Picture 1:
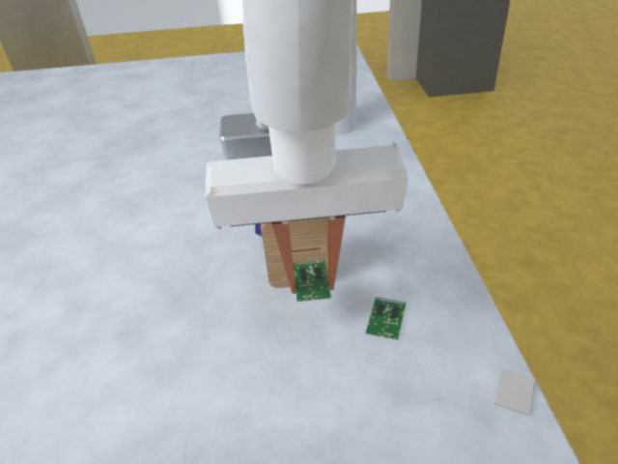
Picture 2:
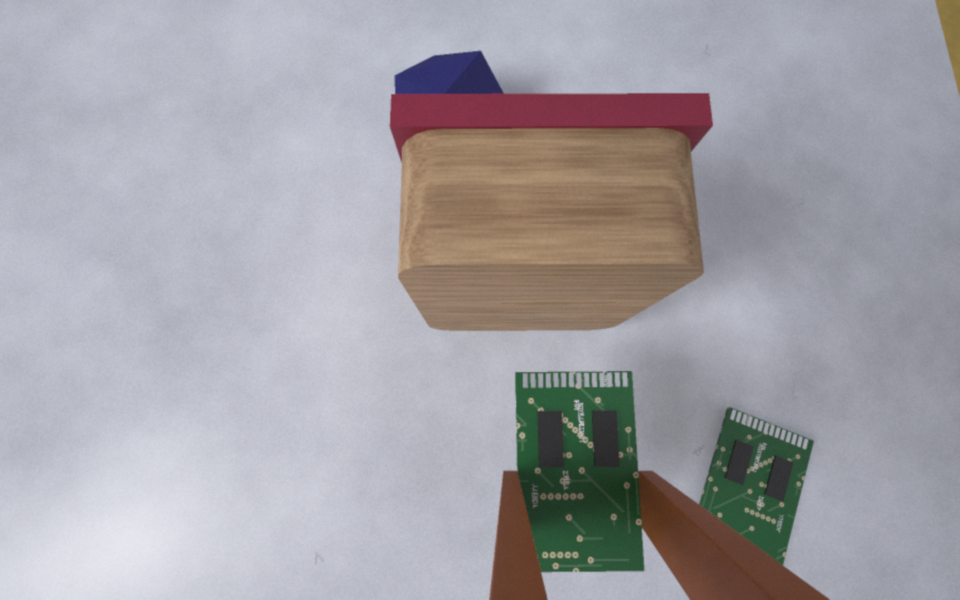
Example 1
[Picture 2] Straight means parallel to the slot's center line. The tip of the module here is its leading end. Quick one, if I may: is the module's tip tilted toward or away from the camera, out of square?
Toward
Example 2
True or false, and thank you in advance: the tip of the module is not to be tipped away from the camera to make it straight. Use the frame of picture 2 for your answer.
False
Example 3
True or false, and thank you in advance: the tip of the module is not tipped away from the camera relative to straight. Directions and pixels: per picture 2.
True
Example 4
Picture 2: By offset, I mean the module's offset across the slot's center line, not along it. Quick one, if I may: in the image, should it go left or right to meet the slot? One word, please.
left
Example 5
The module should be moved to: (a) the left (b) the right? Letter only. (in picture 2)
a
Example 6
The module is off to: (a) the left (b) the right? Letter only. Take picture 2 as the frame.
b
